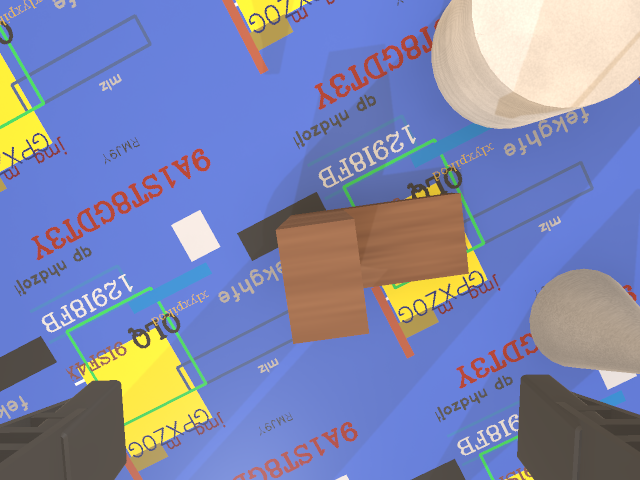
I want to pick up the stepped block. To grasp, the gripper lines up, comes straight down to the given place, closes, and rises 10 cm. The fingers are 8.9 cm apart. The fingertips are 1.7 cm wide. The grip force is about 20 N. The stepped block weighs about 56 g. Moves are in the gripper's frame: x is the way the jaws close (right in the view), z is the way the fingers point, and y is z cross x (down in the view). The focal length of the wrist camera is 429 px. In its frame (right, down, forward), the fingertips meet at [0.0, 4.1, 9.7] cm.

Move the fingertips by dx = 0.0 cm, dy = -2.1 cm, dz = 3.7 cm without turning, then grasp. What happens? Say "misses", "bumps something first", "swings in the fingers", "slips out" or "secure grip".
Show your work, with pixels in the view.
Open fingertips: [173, 292] and [465, 288]
Their height above the table: 7.7 cm
Way in: clear.
Between the pads: nothing. They close 0.3 cm short of it.
Answer: misses
